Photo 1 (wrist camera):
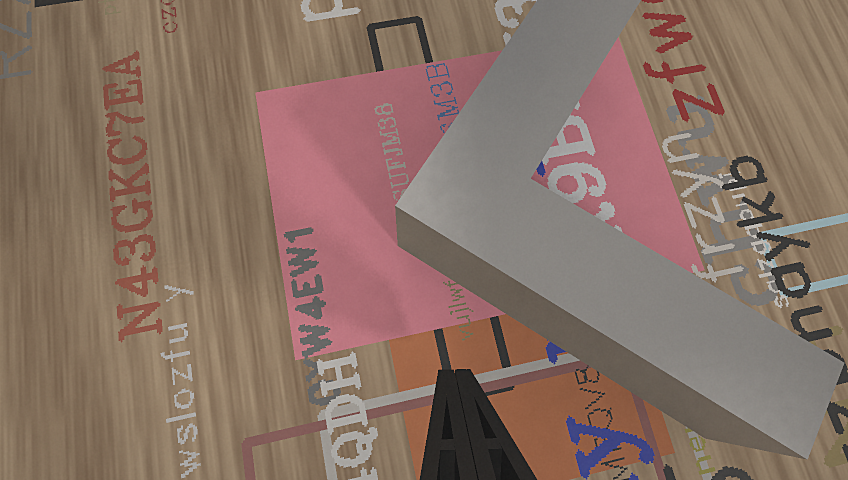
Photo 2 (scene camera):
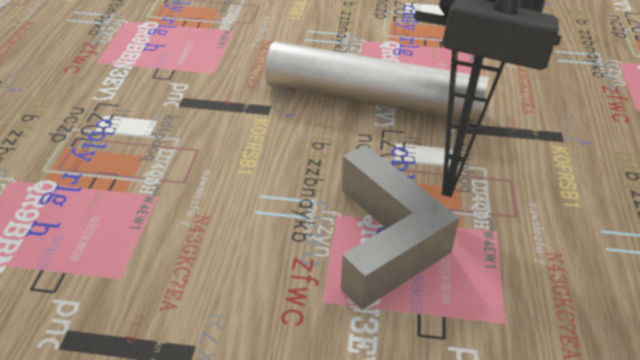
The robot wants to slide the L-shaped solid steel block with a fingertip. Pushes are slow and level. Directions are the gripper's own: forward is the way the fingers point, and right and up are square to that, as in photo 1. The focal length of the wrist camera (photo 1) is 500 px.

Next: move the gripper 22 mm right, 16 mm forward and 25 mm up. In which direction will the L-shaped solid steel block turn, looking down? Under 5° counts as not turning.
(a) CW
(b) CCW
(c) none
c

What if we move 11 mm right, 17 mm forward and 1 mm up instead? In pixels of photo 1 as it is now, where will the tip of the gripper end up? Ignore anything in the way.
[492, 343]

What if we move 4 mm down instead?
[453, 400]
